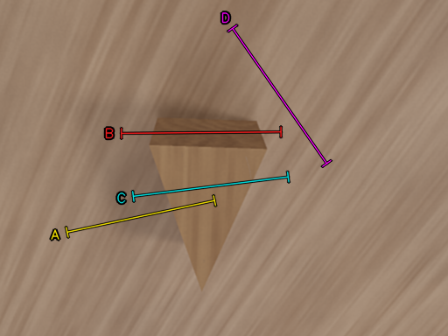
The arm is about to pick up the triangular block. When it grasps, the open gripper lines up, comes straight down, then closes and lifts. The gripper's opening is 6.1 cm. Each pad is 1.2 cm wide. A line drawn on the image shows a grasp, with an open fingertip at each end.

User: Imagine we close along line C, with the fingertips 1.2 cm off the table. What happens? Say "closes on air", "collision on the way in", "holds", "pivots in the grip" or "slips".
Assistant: holds
